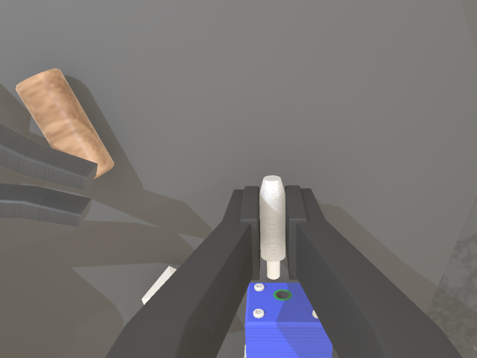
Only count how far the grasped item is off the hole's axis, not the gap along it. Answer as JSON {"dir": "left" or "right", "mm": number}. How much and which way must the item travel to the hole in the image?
{"dir": "right", "mm": 3.9}
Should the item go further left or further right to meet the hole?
right
